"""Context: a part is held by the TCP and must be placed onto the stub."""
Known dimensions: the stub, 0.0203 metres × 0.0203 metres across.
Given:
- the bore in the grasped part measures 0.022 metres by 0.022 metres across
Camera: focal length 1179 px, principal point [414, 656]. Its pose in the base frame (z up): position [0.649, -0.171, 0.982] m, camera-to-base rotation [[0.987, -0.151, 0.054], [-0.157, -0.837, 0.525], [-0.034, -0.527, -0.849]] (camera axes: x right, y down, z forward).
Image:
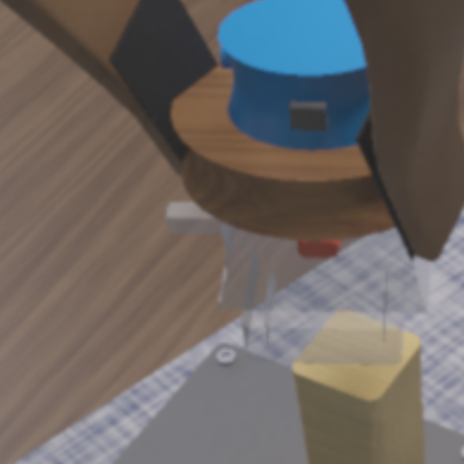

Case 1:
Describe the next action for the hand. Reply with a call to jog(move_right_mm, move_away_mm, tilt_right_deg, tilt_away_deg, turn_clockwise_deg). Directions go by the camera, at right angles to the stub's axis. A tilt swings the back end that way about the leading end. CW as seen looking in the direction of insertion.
jog(4.7, 2.7, -3, -4, 28)
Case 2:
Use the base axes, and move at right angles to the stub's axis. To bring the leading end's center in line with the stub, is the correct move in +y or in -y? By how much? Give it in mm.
+y, 2.5 mm
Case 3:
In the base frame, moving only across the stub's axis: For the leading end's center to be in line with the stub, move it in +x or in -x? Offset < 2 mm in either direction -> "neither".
+x
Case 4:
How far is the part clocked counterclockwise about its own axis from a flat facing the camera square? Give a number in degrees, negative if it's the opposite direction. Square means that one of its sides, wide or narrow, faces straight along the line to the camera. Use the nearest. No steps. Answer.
-6
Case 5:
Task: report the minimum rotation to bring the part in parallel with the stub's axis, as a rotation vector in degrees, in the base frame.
[4, -3, 0]
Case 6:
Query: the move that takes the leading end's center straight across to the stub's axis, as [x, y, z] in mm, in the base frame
[4.8, 2.5, 0.0]
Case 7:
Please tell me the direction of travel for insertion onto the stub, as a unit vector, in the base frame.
[0.00, 0.00, -1.00]
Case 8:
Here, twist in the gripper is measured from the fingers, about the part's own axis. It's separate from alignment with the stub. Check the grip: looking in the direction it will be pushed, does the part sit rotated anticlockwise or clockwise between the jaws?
It sits rotated anticlockwise between the jaws.
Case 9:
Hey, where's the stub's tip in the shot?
[356, 353]
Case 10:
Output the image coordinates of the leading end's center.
[328, 315]
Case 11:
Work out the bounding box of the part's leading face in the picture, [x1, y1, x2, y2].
[244, 267, 406, 366]
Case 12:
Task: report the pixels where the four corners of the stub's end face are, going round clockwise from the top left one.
[339, 307], [424, 338], [375, 403], [287, 369]
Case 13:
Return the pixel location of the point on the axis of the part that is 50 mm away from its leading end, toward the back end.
[312, 52]
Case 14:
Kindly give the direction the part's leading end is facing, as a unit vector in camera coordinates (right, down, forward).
[-0.01, 0.59, 0.80]
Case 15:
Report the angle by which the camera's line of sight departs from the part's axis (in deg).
53°
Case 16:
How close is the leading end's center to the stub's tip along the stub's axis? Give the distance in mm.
13.2 mm
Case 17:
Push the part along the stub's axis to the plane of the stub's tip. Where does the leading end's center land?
[334, 365]
